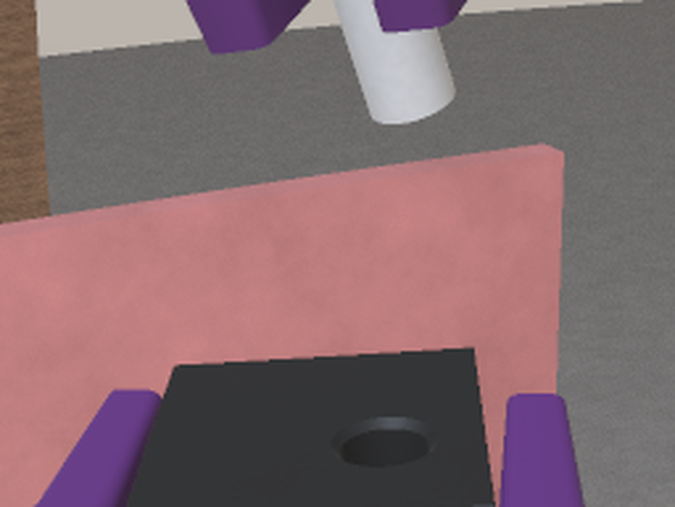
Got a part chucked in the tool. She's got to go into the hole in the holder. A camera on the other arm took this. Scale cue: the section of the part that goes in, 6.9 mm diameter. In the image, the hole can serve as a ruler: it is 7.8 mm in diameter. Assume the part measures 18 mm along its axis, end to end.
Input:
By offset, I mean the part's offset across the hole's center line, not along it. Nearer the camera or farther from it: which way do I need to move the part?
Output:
Farther from it.
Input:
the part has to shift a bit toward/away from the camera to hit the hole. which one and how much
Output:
away, 1 mm
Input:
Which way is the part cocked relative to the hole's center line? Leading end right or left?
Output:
right
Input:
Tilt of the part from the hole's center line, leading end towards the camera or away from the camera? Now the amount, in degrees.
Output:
12 deg away
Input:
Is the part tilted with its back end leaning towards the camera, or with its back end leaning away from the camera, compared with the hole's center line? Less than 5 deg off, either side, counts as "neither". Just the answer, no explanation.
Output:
towards
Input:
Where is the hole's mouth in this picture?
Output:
(384, 441)
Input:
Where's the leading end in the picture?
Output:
(412, 101)
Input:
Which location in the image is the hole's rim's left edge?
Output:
(339, 444)
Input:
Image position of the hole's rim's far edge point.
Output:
(383, 421)
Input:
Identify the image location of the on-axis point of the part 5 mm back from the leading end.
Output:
(395, 44)
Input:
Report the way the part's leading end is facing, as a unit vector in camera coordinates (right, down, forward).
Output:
[0.22, 0.81, 0.55]
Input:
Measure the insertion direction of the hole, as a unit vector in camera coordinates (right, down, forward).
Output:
[0.02, 0.94, 0.35]
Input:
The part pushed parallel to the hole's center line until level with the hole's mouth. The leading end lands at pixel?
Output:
(434, 445)
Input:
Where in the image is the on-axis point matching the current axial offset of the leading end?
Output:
(358, 100)
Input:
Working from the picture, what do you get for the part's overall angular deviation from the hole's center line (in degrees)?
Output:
18
